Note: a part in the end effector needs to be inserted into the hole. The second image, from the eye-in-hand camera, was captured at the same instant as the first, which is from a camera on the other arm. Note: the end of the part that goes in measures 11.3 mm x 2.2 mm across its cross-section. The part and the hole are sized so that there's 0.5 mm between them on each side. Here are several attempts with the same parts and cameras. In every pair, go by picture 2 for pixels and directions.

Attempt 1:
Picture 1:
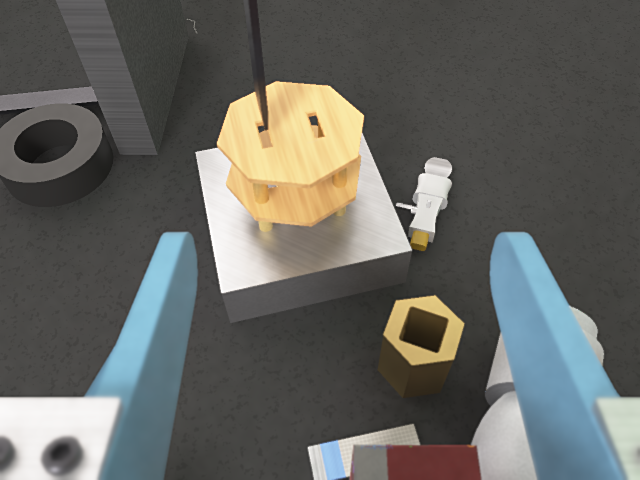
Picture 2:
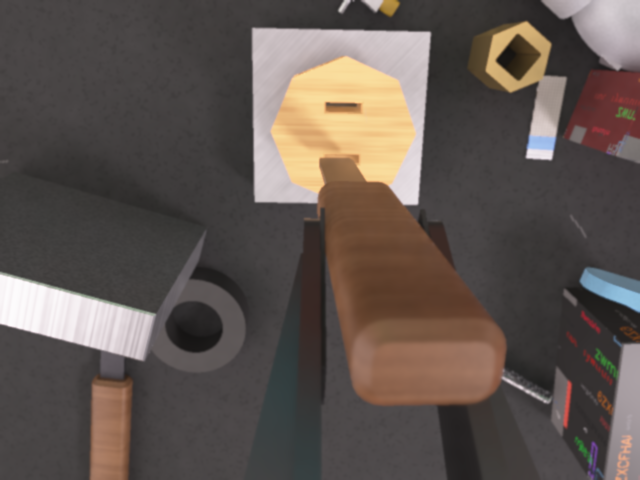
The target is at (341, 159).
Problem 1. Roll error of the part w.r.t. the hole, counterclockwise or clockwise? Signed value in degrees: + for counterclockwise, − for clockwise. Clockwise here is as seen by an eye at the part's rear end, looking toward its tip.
0
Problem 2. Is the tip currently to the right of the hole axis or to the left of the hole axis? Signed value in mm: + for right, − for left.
-2.9
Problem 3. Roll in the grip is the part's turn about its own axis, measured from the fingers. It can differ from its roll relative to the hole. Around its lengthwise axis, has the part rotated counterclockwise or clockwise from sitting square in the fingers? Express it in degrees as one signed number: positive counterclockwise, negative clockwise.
0
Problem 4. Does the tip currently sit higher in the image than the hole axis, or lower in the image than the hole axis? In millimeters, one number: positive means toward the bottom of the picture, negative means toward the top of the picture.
-0.7
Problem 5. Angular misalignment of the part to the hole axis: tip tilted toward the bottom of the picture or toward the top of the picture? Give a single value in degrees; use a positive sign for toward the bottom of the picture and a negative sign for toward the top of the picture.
0
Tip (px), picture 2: (334, 159)
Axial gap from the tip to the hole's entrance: 3.7 mm

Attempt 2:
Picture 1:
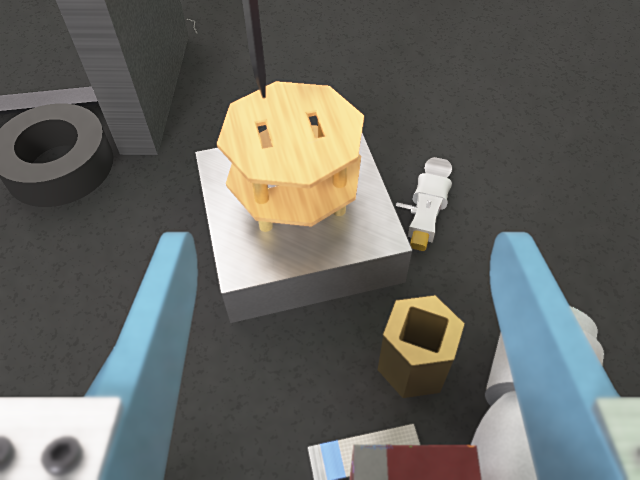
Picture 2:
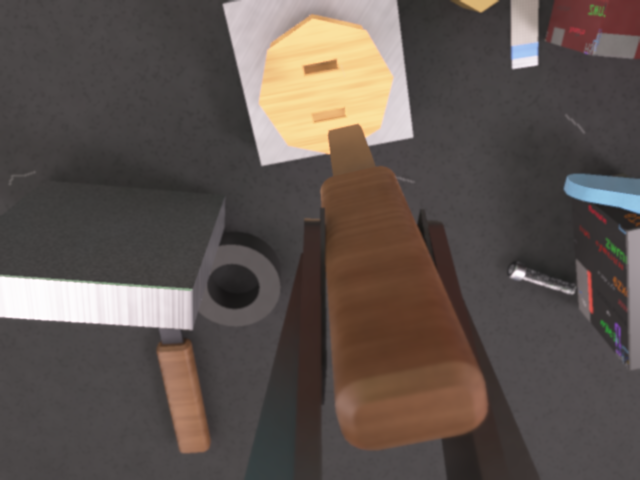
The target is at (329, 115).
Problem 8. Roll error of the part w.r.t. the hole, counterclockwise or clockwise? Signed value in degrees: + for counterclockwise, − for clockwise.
2
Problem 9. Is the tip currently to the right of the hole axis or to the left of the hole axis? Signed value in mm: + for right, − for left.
4.0
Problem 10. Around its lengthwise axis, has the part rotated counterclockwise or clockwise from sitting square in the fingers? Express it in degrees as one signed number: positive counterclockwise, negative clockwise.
14
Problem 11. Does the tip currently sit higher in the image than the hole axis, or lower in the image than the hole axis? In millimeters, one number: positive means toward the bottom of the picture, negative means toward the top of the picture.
-0.8
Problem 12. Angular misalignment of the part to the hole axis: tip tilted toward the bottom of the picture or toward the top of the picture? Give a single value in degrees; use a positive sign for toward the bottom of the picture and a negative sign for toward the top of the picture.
0
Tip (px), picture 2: (343, 128)
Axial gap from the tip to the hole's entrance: 22.8 mm

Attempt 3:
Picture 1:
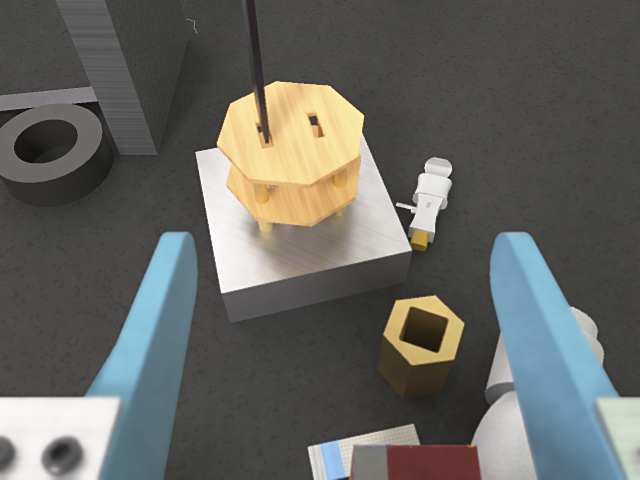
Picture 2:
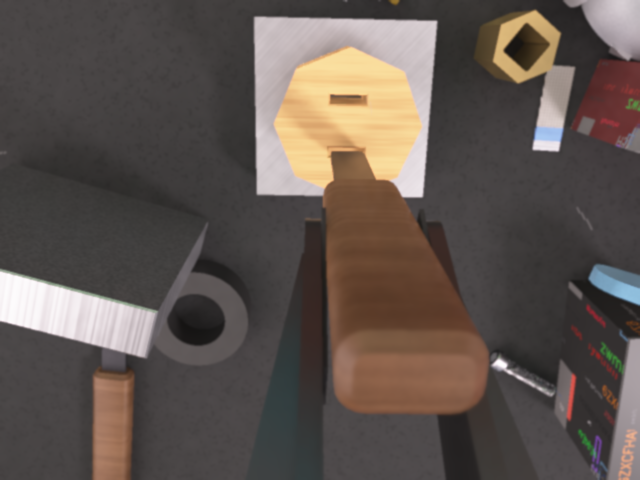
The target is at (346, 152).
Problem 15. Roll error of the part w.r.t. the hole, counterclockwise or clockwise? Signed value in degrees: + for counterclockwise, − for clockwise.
0
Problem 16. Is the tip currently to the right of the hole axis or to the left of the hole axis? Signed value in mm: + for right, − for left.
0.0
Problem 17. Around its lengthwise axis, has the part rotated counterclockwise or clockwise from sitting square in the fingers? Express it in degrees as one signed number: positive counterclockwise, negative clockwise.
0
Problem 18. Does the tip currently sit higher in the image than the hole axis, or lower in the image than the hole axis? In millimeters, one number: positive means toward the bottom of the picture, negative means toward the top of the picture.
0.0
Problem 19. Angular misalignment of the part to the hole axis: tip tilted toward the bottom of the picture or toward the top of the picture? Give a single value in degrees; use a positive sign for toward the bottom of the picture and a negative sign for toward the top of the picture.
0
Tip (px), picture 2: (346, 152)
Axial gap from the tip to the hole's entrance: 0.4 mm

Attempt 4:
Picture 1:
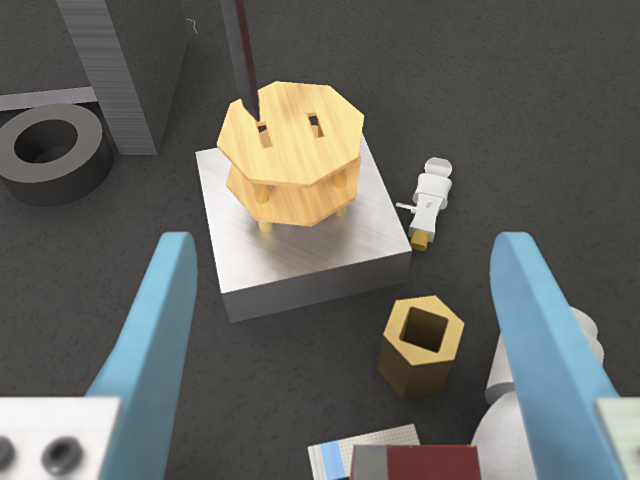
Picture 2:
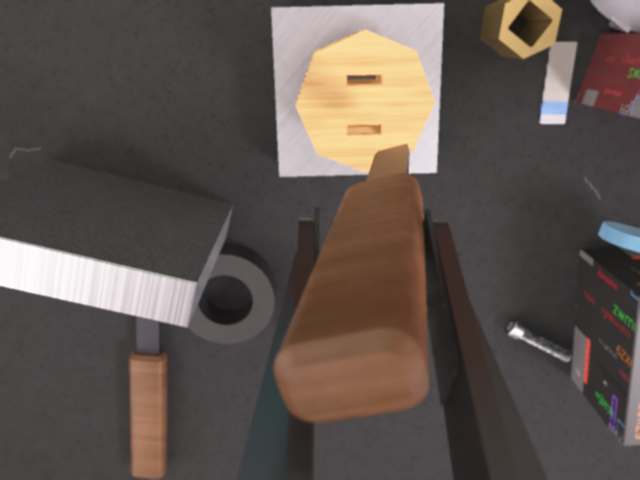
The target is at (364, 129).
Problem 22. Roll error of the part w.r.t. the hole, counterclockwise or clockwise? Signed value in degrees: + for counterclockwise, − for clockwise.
16
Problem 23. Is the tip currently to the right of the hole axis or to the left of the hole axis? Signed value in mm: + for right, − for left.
8.4
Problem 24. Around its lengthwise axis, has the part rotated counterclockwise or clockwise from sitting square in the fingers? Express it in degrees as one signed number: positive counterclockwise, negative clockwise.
18
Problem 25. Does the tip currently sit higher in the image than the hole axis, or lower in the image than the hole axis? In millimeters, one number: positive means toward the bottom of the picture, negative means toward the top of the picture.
3.8
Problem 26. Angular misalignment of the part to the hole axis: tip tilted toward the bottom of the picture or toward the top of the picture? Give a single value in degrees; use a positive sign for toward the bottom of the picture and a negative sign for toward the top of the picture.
-1
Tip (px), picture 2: (393, 148)
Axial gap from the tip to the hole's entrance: 16.9 mm
